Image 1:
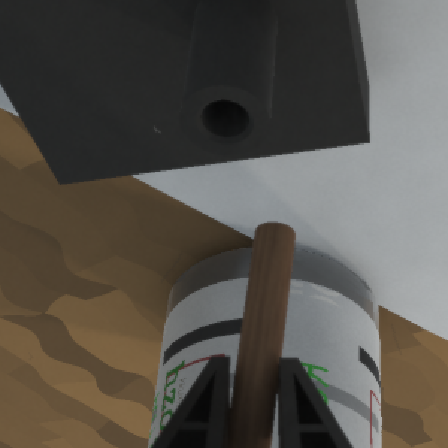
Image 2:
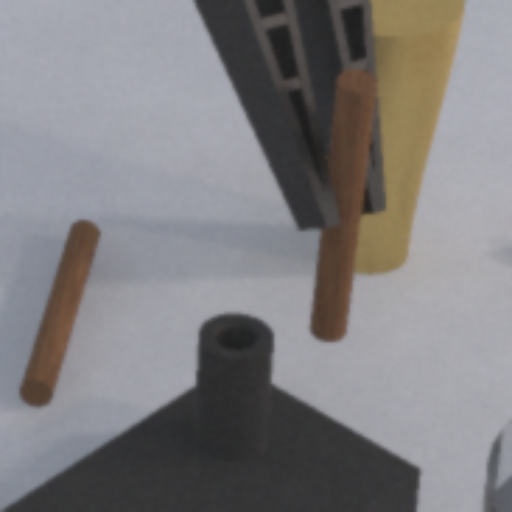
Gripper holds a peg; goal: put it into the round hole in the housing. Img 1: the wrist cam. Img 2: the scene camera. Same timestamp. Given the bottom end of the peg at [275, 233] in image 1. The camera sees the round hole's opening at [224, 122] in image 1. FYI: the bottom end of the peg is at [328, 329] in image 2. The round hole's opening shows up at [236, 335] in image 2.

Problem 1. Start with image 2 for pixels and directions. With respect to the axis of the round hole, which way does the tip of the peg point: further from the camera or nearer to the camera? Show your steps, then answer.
If it were straight, the peg would be seen about 54° from end-on
It's seen about 47° from end-on
Its rear end leans 54 - 47 = 7° nearer to the camera, so its tip points further from the camera
Answer: Further
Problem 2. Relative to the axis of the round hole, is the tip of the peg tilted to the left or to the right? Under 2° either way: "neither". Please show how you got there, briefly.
Tip at [328, 329]
50 mm back along its center line: [351, 131]
If it were straight, that would be at [345, 111]
The difference has a component of 7.1 px to the right
At about 5.45 px/mm, that's 7.1 / 5.45 = 1.3 mm
Its rear end leans asin(1.3 / 50) = 1° that way, so its tip points to the left
Answer: neither
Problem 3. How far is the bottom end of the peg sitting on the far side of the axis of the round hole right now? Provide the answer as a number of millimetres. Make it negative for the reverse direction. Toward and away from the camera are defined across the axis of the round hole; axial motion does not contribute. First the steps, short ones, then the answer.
Image 2: tip at [328, 329], round hole at [236, 335]
Image 1: tip at [275, 233], round hole at [224, 122]
Let g be the gap along the axis, d the offset away from image 2's camera, and s the offset to the right in image 2
s ≈ 17.7 mm
In image 2 it looks 2.5 mm out along the axis: 0.81 g + 0.59 d - 0.01 s = 2.5
In image 1 it looks 17.6 mm out along the axis: 0.67 g - 0.62 d + 0.4 s = 17.6
Solving: g = 8.8 mm, d = -7.5 mm
Answer: -7.5
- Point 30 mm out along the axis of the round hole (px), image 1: [209, 264]
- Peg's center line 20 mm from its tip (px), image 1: [262, 333]
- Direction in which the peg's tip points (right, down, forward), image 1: [0.12, -0.90, 0.41]
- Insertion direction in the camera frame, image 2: [-0.01, 0.89, 0.46]
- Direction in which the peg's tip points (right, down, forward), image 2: [-0.02, 0.82, 0.57]
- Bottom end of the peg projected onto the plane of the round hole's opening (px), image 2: [325, 366]
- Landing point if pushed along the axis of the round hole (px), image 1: [277, 196]
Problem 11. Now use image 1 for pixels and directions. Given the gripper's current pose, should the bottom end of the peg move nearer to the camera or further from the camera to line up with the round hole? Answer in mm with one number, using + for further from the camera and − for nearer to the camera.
-16.3
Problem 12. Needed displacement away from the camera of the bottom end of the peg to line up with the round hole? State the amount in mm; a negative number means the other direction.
-16.3
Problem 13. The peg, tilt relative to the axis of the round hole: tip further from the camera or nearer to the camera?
Nearer
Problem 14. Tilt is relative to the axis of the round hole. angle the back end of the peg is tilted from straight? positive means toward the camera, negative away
-7°
